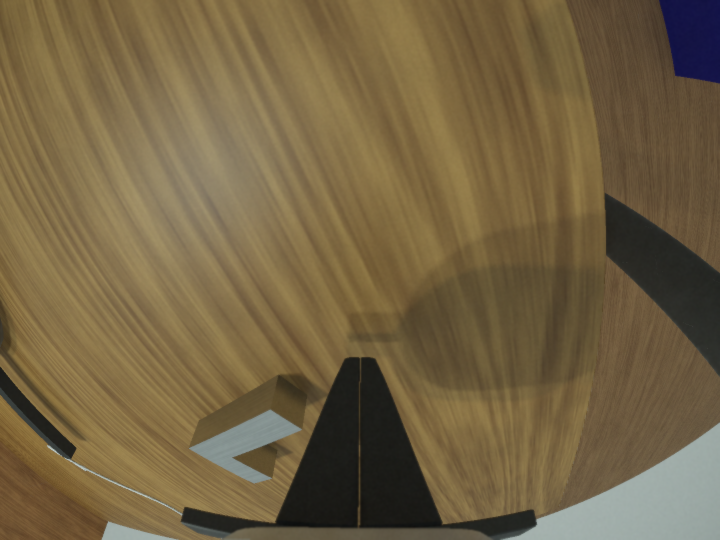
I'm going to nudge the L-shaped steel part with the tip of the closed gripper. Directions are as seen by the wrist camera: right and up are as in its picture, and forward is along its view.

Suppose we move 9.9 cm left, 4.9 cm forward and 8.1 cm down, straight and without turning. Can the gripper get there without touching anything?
No
